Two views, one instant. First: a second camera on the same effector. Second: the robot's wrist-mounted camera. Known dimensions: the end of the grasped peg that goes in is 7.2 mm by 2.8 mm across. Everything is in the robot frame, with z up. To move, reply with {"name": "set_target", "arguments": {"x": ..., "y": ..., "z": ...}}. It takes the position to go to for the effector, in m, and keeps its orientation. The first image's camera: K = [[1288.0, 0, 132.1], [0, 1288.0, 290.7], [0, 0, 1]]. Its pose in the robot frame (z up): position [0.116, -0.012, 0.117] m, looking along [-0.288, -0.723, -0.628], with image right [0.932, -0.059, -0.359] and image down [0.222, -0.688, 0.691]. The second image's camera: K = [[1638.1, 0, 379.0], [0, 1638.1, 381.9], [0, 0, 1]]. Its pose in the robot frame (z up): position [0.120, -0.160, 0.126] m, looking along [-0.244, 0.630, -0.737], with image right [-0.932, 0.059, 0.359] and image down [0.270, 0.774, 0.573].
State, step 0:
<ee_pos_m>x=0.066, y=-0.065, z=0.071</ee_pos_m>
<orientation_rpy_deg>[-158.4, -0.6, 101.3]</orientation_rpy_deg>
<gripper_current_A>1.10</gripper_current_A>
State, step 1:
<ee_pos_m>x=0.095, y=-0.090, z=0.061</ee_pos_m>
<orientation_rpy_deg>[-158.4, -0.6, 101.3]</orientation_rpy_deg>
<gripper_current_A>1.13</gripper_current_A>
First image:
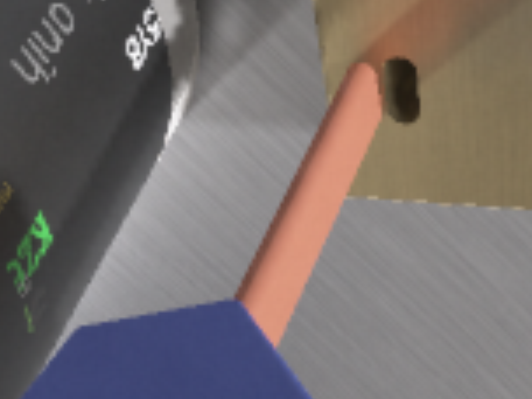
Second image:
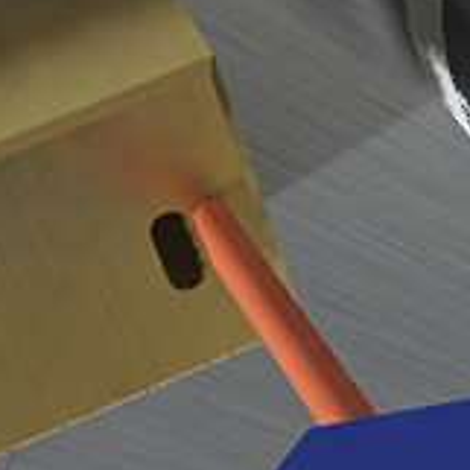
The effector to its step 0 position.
{"name": "set_target", "arguments": {"x": 0.066, "y": -0.065, "z": 0.071}}
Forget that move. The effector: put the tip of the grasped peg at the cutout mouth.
{"name": "set_target", "arguments": {"x": 0.098, "y": -0.089, "z": 0.061}}
